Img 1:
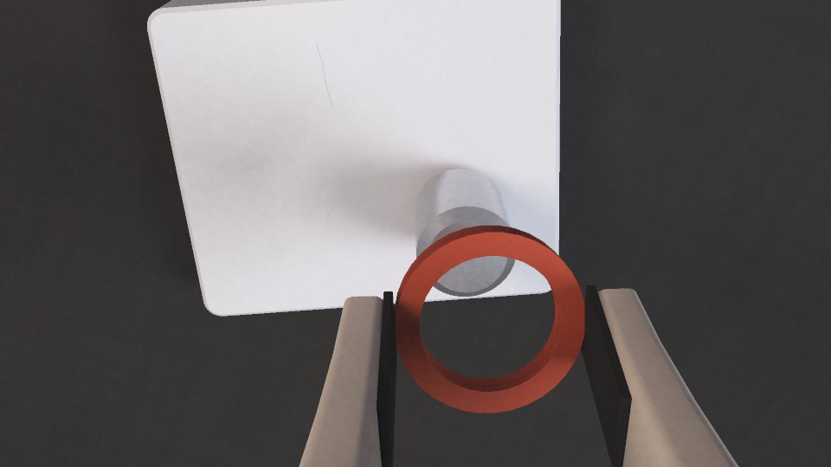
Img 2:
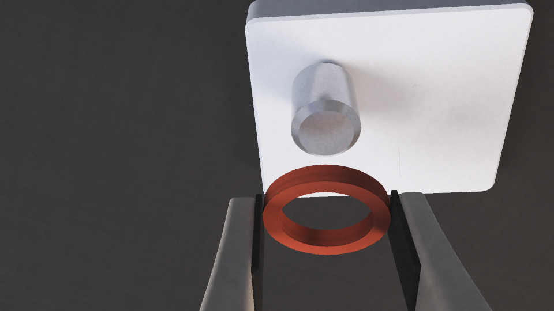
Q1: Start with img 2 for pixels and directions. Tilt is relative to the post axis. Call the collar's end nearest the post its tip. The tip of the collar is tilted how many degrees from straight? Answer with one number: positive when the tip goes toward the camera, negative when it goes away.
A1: +11°

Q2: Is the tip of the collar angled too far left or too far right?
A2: Too far right

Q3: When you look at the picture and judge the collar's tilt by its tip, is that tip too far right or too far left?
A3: The tip is too far right.

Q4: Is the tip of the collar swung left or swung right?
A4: It's swung right.

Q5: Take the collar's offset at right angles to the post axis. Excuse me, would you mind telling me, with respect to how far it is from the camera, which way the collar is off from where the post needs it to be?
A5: Too far from the camera

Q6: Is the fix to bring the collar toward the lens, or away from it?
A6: Toward the lens, 2.2 mm.

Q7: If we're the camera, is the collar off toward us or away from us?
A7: away from us

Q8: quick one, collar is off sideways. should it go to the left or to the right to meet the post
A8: to the right
